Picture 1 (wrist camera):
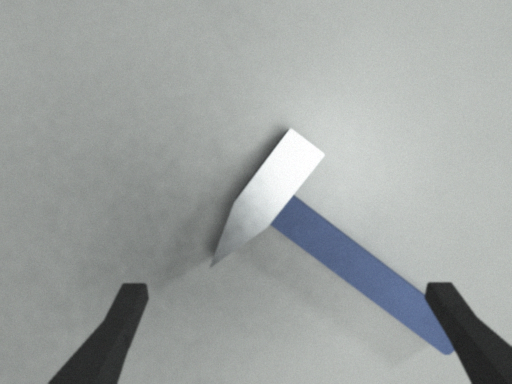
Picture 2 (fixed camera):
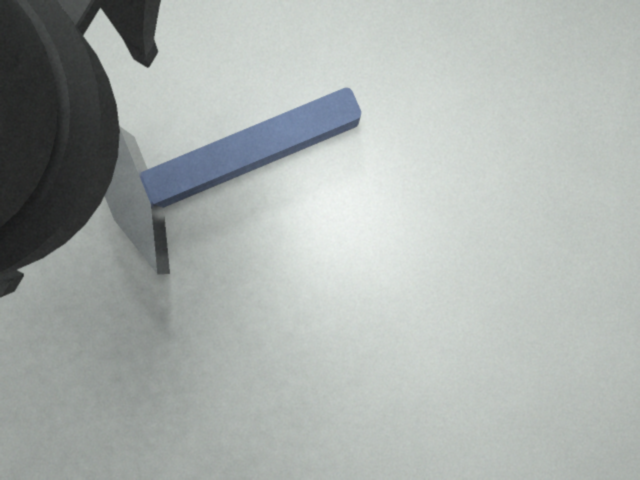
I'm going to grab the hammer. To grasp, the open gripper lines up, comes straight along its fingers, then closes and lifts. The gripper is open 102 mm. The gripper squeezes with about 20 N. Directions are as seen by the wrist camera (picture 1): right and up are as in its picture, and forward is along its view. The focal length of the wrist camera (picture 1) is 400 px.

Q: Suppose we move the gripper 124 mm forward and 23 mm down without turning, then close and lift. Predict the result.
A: A finger hits the hammer on the way in.

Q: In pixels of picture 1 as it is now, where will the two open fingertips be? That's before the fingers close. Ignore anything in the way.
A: (196, 279) and (347, 279)

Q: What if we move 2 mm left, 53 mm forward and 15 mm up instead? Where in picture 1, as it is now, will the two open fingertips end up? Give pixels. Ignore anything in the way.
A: (172, 234) and (375, 234)

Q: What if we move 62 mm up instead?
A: (148, 122) and (425, 120)

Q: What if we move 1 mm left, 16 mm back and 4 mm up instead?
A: (133, 292) and (444, 291)
